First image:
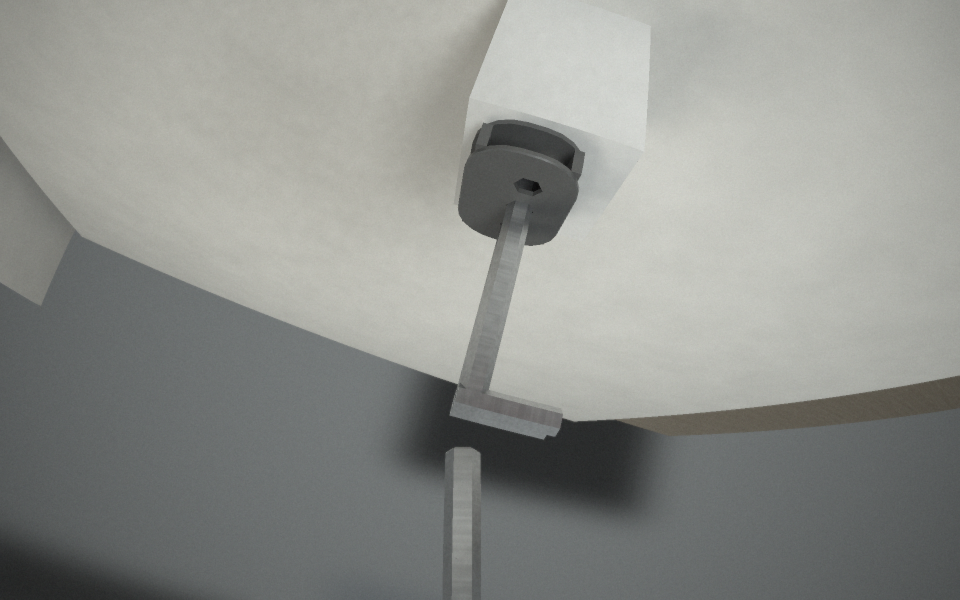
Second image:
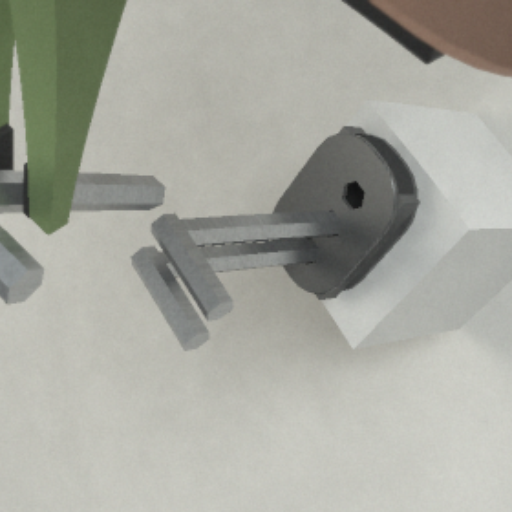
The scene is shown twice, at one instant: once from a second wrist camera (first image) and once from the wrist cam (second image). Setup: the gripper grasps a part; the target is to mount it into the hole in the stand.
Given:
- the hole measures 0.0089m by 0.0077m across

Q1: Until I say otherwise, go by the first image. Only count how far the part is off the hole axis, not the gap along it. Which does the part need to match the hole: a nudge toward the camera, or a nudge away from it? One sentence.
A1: It needs a nudge away from the camera.

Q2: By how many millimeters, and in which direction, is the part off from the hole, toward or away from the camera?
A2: 3.8 mm toward the camera

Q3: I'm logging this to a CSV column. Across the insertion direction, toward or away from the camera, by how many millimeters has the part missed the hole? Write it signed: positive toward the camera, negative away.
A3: 3.8

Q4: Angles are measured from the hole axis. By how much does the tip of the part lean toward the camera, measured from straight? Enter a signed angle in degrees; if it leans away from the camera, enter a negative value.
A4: -16.4°

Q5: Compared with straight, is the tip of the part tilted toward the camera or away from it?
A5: The tip is tilted 16.4° away from the camera.

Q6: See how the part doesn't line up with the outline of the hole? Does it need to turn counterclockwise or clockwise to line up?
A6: clockwise

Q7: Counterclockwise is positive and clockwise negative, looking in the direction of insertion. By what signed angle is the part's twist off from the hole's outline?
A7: +6.9°

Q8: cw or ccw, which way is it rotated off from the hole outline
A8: ccw

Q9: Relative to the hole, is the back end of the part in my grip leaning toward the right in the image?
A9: Yes

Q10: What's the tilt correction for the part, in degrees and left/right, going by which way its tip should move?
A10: 13.0° right

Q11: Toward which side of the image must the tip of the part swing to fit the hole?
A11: Right
